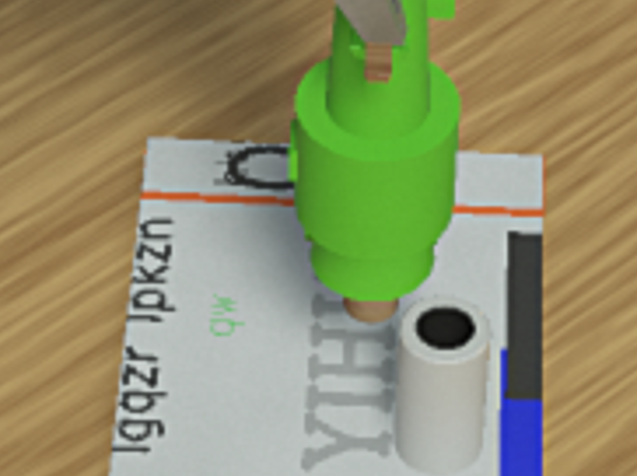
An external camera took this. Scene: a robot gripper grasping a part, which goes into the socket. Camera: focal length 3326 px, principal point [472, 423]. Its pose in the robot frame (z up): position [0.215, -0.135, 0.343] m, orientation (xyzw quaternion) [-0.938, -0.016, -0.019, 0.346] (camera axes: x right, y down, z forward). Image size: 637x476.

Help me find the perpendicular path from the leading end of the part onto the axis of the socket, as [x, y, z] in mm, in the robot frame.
[10.2, -2.5, 0.0]

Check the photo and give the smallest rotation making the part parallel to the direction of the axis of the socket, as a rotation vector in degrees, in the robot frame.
[0, 0, 0]

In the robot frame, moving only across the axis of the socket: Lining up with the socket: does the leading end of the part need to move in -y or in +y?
-y

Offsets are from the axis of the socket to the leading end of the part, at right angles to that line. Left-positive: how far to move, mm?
-10.2 mm

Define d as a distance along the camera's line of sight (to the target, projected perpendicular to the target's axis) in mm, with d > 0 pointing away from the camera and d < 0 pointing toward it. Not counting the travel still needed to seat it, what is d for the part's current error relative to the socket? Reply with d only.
2.4

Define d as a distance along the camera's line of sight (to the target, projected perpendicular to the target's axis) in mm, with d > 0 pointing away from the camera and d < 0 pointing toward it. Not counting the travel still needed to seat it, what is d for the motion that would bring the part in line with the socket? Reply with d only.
-2.4

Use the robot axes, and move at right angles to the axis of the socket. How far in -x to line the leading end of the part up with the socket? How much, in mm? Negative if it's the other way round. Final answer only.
-10.2

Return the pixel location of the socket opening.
[445, 327]

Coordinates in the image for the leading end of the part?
[370, 303]

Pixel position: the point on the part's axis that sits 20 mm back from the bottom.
[374, 199]

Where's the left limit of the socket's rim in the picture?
[416, 326]

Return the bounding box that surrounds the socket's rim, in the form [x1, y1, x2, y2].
[416, 306, 473, 349]

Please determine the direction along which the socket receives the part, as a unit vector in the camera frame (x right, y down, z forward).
[-0.05, 0.65, 0.76]

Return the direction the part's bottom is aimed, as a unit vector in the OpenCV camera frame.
[-0.05, 0.65, 0.76]

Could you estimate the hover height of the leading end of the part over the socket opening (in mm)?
1.5

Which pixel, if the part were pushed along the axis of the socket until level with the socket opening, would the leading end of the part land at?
[370, 311]
